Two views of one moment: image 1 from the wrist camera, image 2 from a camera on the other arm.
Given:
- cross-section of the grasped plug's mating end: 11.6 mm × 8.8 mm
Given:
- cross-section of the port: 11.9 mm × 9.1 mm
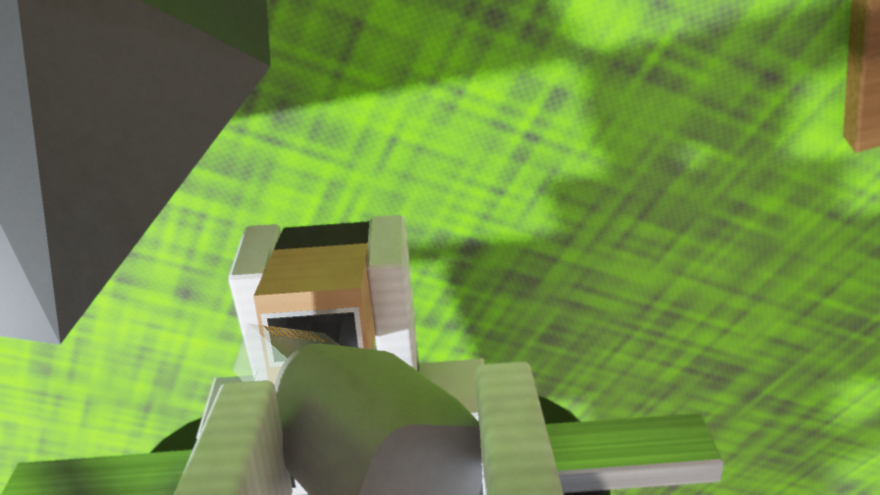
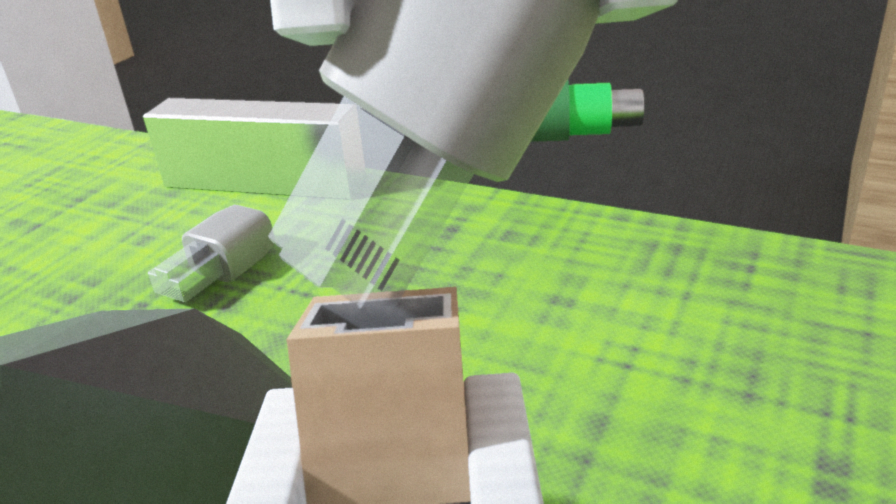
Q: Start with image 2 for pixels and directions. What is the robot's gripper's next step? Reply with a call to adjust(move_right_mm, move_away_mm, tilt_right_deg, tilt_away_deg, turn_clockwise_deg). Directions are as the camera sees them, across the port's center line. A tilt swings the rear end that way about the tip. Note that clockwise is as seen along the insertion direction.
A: adjust(4.0, -0.9, -34, 6, -27)
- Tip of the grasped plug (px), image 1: (279, 350)
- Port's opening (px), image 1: (313, 337)
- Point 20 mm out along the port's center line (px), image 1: (292, 422)
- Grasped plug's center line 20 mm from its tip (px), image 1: (355, 418)
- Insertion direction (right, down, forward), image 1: [-0.03, -0.38, 0.92]
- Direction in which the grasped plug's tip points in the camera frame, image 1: [-0.59, -0.28, 0.76]
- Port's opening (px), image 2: (379, 310)
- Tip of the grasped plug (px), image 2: (332, 273)
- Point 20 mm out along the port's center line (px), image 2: (358, 90)
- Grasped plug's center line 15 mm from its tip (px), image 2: (412, 131)
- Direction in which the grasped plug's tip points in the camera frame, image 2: [-0.50, 0.85, 0.18]
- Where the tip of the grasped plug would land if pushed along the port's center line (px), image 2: (336, 312)
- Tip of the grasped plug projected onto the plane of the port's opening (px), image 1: (283, 337)
